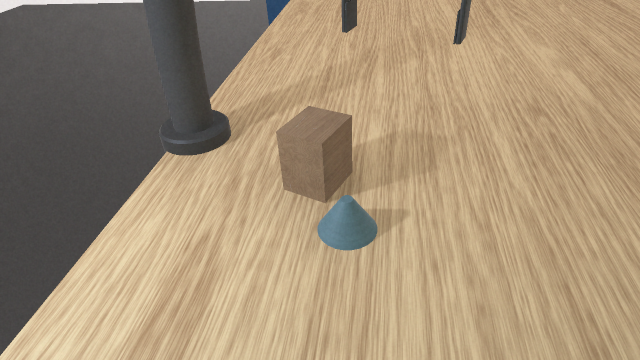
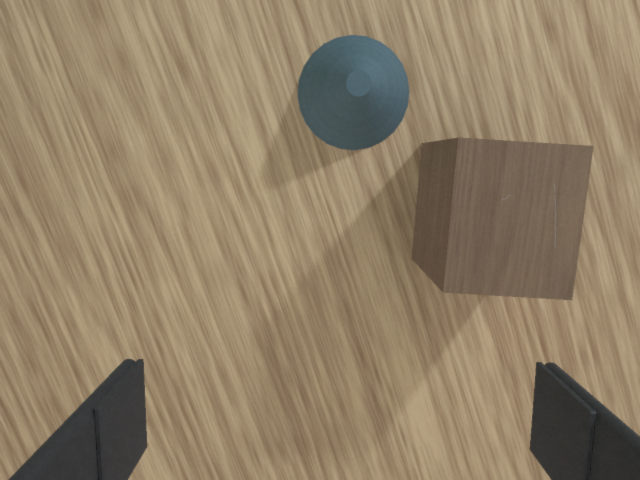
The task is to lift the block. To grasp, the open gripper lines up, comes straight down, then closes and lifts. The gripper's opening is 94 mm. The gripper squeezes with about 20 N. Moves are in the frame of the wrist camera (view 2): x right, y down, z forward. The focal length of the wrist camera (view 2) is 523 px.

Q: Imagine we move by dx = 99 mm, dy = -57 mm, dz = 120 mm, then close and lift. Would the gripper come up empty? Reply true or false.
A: true

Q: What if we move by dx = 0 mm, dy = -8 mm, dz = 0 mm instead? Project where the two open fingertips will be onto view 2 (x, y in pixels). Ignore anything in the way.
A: [145, 370] and [532, 373]
